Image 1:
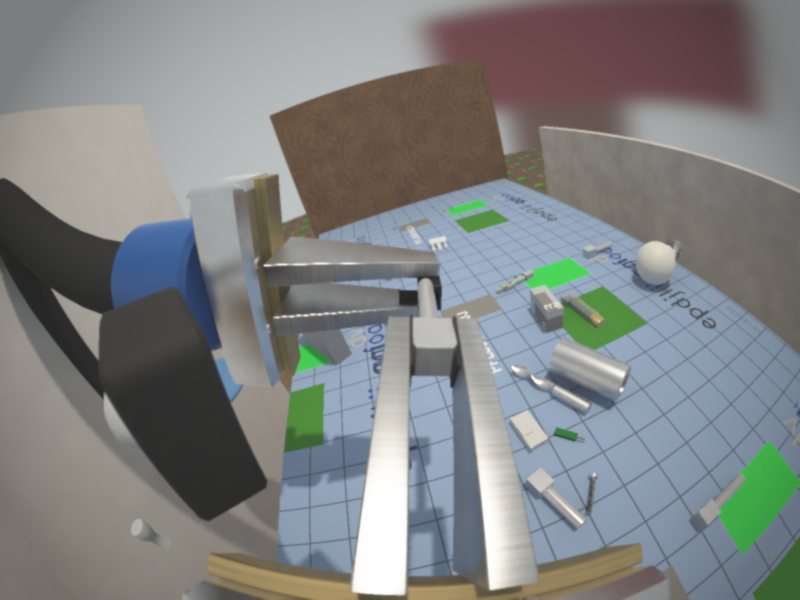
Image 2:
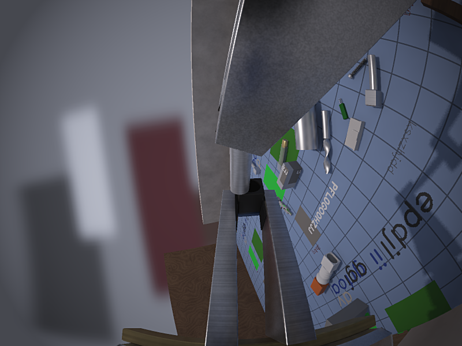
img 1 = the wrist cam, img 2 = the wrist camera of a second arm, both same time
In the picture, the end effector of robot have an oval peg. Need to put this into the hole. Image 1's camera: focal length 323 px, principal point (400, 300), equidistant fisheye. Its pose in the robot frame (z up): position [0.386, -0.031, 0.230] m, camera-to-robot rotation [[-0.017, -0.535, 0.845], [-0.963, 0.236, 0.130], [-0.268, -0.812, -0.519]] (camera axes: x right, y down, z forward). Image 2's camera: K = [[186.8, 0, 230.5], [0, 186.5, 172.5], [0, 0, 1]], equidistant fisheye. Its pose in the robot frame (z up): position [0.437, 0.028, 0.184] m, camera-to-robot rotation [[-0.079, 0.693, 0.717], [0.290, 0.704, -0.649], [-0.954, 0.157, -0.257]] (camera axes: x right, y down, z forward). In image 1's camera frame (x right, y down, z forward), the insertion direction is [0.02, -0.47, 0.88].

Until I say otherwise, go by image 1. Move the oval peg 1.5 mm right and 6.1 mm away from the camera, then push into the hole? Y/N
No. Twist the oval peg 4° counterclockwise, as seen from its back end. Then make that move, and push it straight in.
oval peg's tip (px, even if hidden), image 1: (425, 287)
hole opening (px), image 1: (430, 298)
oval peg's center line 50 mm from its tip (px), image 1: (433, 357)
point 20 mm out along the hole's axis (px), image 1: (433, 322)
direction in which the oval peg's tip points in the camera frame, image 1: [0.02, -0.46, 0.89]
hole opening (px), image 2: (250, 185)
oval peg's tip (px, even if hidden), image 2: (239, 189)
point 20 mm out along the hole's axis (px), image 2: (254, 156)
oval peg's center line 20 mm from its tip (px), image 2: (240, 160)
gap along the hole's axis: 0.3 mm
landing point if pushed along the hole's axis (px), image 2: (239, 190)
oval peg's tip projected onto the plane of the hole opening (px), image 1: (425, 287)
